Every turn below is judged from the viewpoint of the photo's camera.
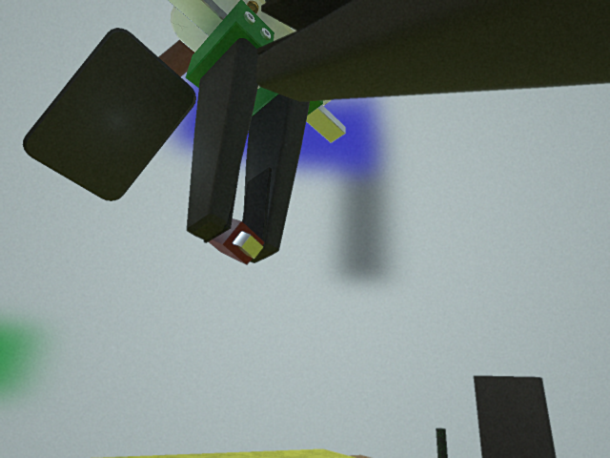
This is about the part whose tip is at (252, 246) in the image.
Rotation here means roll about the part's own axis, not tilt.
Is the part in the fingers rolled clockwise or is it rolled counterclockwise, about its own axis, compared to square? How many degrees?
13° clockwise

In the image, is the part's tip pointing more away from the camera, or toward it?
toward

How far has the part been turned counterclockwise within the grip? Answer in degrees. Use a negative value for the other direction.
-13
